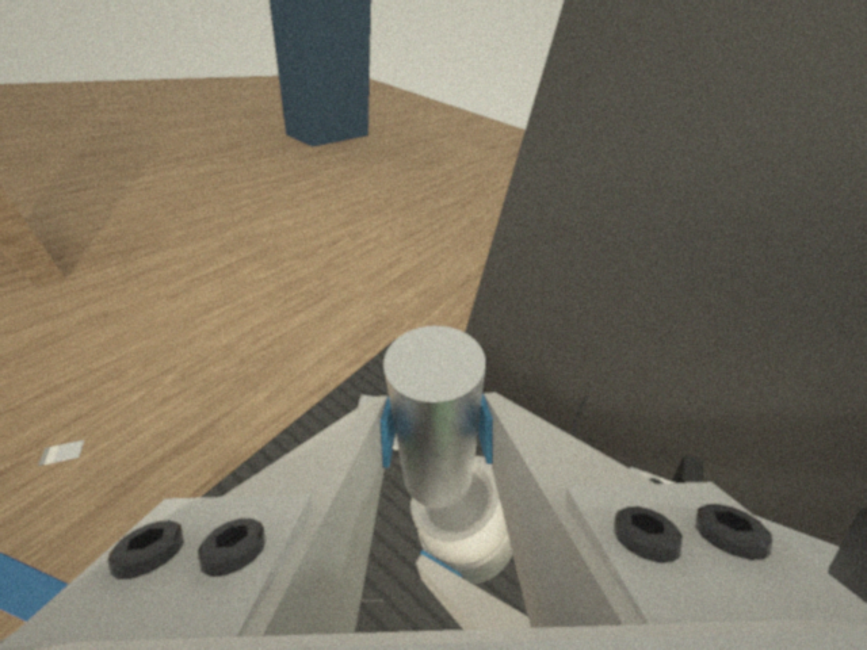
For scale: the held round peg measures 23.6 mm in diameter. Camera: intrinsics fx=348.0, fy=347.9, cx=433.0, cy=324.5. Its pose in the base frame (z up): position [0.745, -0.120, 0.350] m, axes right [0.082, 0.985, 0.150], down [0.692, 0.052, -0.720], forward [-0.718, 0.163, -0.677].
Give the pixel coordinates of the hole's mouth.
(454, 495)
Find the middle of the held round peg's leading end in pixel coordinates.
(437, 472)
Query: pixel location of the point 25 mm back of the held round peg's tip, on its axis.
(436, 433)
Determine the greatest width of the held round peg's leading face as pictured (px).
68 px
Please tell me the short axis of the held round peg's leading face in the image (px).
67 px
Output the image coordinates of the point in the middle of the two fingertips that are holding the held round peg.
(436, 415)
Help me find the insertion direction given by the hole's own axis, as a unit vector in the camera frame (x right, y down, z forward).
[0.28, 0.84, 0.46]
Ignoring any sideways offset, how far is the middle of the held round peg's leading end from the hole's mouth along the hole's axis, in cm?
1.3 cm
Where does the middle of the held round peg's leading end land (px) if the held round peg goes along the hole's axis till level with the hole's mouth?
(448, 496)
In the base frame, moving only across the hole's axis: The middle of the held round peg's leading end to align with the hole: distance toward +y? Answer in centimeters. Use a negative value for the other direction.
0.2
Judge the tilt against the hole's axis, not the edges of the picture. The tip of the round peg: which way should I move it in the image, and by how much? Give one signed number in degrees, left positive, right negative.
-10°
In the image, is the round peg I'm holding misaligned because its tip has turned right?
No
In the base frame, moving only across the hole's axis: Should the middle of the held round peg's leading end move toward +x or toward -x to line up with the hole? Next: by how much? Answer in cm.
0.0 cm
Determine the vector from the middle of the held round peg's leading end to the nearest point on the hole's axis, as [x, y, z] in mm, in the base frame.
[-0.1, 2.2, 1.0]
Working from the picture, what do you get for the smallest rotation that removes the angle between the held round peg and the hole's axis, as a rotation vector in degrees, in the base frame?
[14, -14, -2]
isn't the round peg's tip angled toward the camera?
no
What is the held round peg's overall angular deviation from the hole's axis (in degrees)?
20 degrees
